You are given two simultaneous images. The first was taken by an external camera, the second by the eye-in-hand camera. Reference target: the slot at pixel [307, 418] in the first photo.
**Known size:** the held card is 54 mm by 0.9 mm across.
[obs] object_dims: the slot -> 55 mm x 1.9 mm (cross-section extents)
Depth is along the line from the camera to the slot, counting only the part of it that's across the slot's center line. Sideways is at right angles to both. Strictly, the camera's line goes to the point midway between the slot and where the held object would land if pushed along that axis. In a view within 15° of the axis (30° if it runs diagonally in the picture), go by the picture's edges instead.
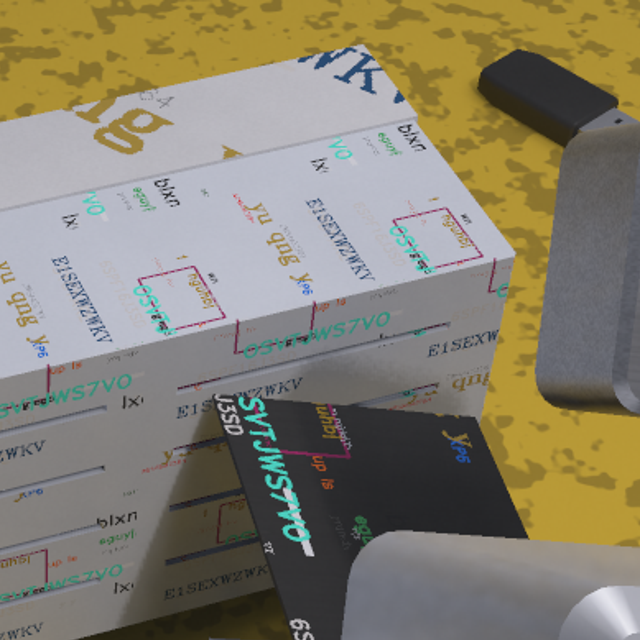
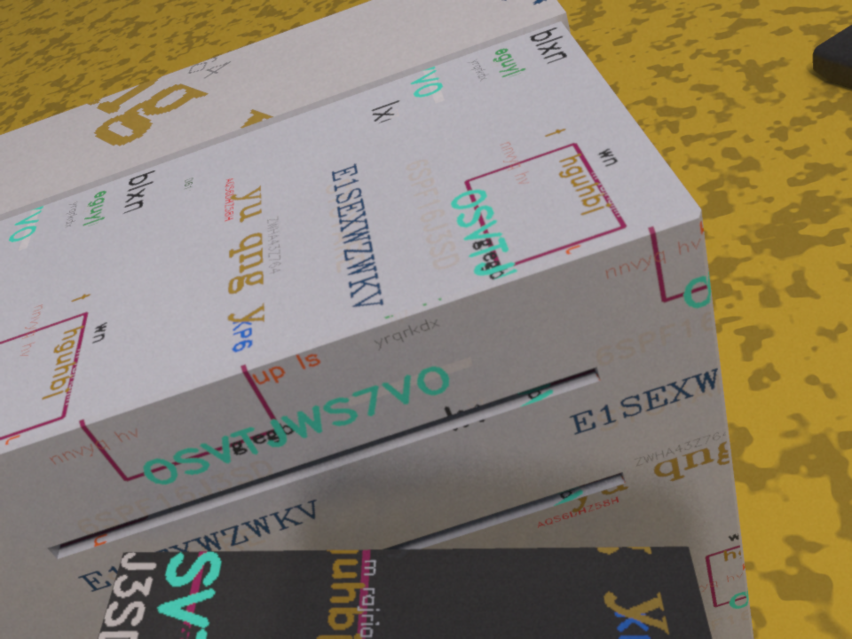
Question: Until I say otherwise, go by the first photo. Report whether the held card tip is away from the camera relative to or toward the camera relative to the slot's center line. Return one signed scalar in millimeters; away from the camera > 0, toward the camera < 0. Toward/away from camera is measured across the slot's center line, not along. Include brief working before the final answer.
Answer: The first photo: tip at [345, 406], slot at [307, 418]
The second photo: tip at [404, 550], slot at [373, 558]
Let g be the gap along the axis, d the offset away from the first photo's camera, and s the offset to the right in the first photo
s ≈ 7.2 mm
In the first photo it looks 1.9 mm out along the axis: 0.77 g + 0.64 d - 0.01 s = 1.9
In the second photo it looks 3.1 mm across the axis (right is positive): 0.67 d + 0.75 s = 3.1
Solving: g = 5.4 mm, d = -3.4 mm
Answer: -3.4
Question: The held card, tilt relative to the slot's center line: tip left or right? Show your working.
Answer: Tip at [345, 406]
30 mm back along its center line: [389, 520]
If it were straight, that would be at [415, 515]
The difference has a component of 24.3 px left
At about 5.67 px/mm, that's 24.3 / 5.67 = 4.3 mm
Its back end leans asin(4.3 / 30) = 8° that way, so its tip points right
Answer: Right
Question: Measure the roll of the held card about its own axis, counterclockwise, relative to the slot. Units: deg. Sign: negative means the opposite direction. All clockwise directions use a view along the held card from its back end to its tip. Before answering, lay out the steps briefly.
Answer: Across its tip, its midline runs from [219, 395] to [467, 417]
Matched to the slot, that would run from [212, 422] to [477, 390]
So it's rolled about 16° clockwise
Answer: -16
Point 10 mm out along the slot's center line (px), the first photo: [328, 453]
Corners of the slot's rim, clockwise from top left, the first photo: [175, 447], [436, 383], [435, 390], [175, 454]
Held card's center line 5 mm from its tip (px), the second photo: [403, 596]
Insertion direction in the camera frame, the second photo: [-0.15, -0.61, 0.77]
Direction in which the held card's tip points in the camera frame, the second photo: [0.00, -0.66, 0.76]
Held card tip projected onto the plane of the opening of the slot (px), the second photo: [397, 508]
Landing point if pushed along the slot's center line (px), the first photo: [333, 388]
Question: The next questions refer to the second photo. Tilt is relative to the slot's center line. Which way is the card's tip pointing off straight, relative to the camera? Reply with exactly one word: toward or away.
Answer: toward
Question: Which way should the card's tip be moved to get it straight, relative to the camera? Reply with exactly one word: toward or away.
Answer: away
